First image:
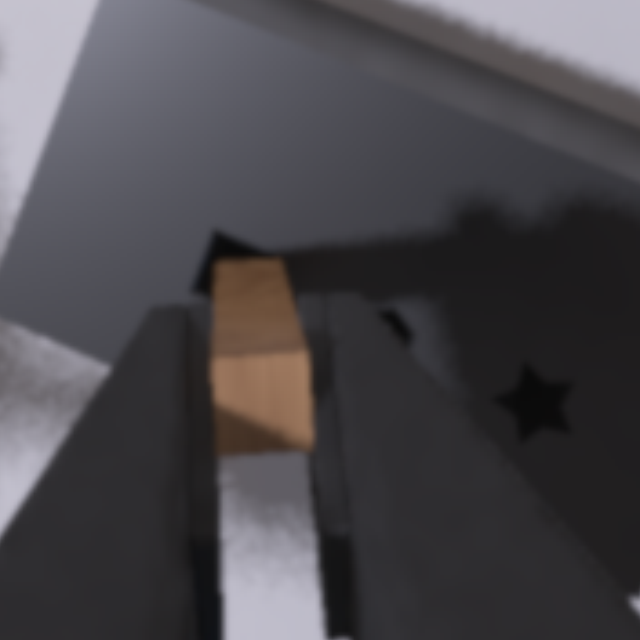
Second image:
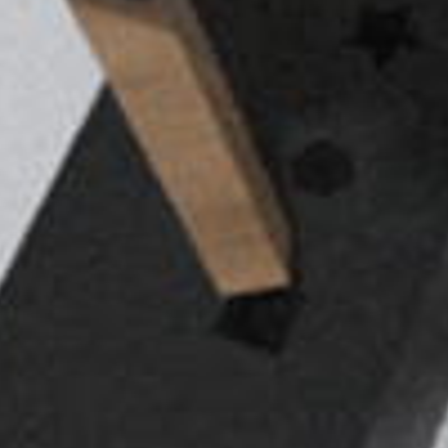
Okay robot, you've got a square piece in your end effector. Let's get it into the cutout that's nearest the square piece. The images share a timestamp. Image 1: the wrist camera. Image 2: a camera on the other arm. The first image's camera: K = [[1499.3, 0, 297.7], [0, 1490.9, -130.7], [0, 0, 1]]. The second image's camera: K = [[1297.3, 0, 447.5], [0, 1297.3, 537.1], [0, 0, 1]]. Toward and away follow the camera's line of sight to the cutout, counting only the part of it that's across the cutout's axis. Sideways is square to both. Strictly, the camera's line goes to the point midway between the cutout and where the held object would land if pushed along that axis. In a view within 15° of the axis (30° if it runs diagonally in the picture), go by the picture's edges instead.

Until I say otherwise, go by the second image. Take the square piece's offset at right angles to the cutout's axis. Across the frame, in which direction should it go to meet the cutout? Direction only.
left
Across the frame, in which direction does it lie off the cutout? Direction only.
right
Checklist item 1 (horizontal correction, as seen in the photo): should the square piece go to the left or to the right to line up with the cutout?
Left
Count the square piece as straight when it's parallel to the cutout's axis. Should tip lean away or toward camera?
away
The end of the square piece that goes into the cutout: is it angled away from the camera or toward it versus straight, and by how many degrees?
Toward the camera, 13°
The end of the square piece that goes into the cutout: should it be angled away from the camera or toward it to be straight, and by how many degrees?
Away from the camera, 13°
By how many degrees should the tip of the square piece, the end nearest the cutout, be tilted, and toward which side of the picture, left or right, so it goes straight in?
5° to the left
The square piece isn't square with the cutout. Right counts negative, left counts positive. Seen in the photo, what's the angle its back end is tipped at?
5°
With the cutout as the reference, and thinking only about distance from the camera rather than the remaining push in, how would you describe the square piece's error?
Further from the camera than the target
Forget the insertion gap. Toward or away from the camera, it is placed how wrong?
Too far away from the camera
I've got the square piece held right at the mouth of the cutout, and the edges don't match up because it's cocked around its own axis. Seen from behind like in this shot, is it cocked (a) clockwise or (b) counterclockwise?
b
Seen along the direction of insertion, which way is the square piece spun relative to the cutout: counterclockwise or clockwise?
It's spun counterclockwise.
